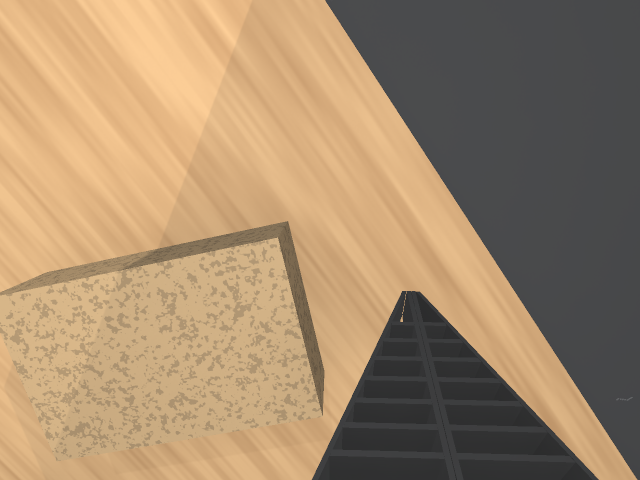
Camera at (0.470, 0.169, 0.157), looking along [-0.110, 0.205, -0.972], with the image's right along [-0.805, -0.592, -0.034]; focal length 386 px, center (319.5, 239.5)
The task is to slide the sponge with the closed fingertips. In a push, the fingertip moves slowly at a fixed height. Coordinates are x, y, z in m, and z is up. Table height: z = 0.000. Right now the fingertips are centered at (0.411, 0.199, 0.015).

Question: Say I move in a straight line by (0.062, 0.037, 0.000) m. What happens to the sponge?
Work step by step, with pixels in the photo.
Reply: The push goes from (408, 304) to (226, 284).
In the photo, it goes mostly left.
The center of mass is at (174, 339).
The push's line passes above the center of mass.
Pushing left, above the center of mass, turns it counterclockwise.
Answer: It slides, and turns counterclockwise by about 5° (seen from above).
